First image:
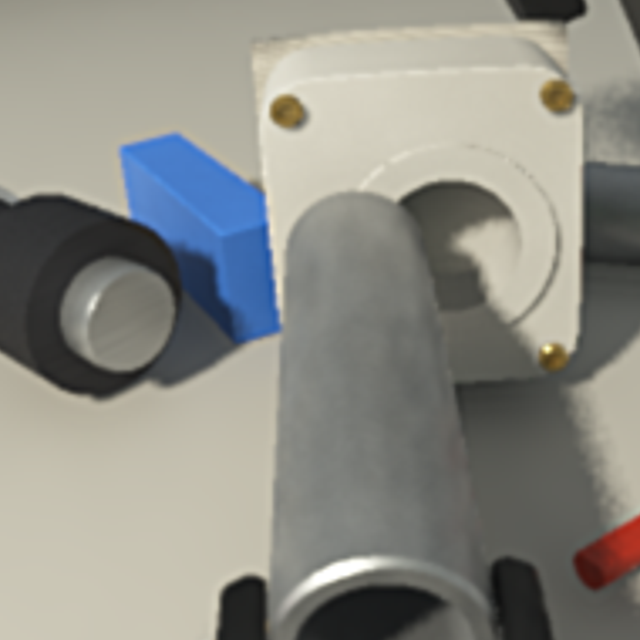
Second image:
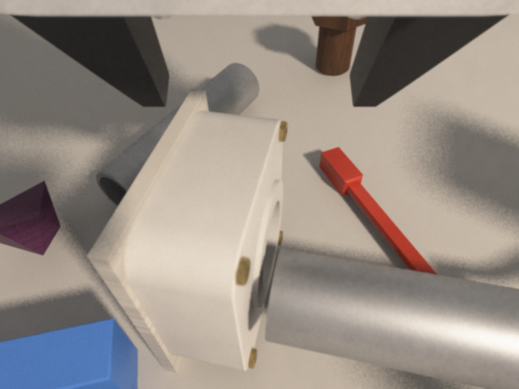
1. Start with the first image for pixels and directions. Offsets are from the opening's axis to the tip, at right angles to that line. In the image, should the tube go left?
No
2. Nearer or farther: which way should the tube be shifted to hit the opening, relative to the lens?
Farther
